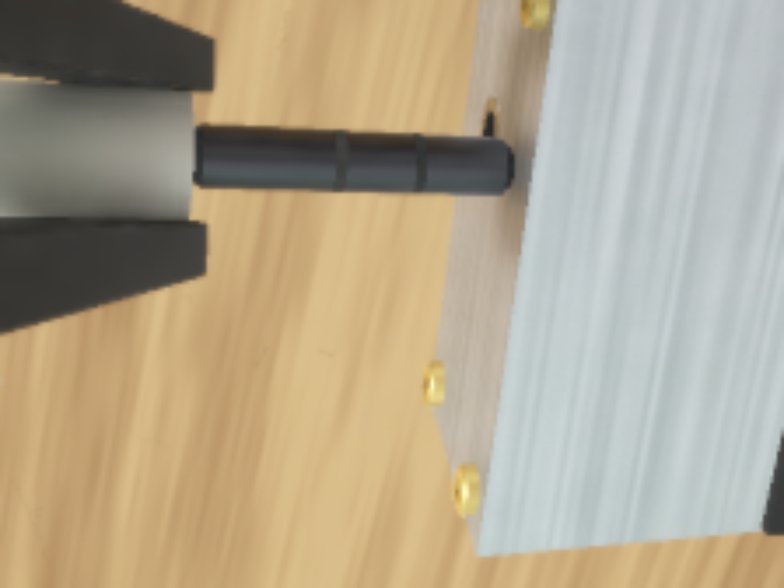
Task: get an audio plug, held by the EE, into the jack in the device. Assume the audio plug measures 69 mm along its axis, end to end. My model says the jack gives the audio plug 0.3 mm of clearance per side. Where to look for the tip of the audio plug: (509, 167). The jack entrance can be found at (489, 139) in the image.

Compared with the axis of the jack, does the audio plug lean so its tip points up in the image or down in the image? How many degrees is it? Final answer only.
up, 1°
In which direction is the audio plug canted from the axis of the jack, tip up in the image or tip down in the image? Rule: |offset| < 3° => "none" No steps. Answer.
none
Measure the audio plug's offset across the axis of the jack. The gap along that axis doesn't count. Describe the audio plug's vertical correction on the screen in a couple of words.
Move it up
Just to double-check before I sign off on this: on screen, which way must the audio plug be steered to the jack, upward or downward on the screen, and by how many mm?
Upward, 3 mm
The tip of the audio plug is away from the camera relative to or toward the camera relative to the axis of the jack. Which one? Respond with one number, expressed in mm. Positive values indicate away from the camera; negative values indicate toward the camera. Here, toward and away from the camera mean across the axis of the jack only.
-12
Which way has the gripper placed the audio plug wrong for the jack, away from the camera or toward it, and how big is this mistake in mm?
Toward the camera, 12 mm.
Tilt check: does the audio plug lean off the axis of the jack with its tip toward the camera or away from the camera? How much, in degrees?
away, 2°
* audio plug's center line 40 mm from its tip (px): (62, 150)
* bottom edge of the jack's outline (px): (488, 169)
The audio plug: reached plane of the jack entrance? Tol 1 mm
yes
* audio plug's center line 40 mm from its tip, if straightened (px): (63, 141)
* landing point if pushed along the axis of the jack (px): (511, 167)
